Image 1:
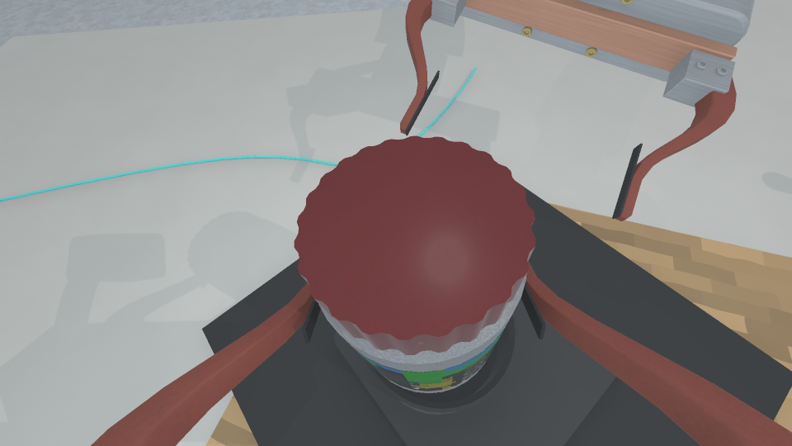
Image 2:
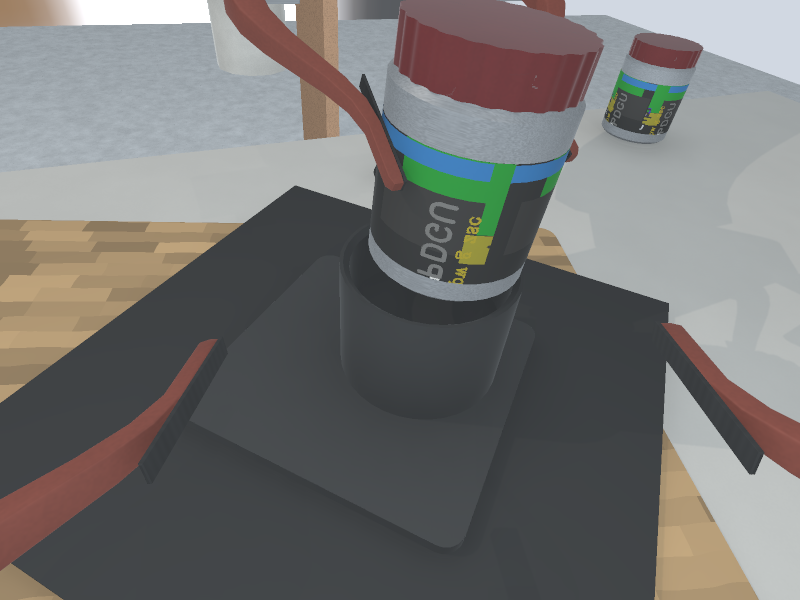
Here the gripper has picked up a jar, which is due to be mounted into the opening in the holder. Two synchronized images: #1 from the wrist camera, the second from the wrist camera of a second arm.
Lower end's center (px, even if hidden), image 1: (426, 318)
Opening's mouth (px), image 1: (436, 321)
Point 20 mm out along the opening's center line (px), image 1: (438, 305)
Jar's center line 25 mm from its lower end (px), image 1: (422, 295)
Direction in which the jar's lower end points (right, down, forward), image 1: [0.13, 0.55, 0.82]
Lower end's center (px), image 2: (444, 252)
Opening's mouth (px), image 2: (432, 261)
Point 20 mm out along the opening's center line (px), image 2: (439, 210)
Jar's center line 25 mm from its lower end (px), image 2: (460, 186)
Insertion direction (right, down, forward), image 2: [-0.07, 0.74, 0.67]
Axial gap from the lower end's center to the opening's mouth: 3.0 mm
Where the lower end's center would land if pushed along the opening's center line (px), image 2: (443, 259)
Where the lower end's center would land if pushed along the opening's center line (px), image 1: (425, 320)
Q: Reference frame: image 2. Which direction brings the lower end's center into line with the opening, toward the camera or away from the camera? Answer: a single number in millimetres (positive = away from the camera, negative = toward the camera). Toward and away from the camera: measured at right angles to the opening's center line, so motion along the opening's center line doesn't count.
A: -2.1
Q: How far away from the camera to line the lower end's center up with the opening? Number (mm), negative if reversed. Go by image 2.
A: -2.1
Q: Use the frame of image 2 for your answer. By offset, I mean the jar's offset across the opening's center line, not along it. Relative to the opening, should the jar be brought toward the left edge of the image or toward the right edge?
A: It should be brought toward the left edge.
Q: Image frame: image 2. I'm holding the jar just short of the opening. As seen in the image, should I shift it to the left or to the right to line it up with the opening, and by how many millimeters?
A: To the left, 3.5 mm
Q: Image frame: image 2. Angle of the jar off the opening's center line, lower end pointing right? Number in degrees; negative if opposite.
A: -4
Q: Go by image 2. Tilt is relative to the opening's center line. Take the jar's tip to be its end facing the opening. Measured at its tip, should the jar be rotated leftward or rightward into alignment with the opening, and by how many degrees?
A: Rightward, 4°
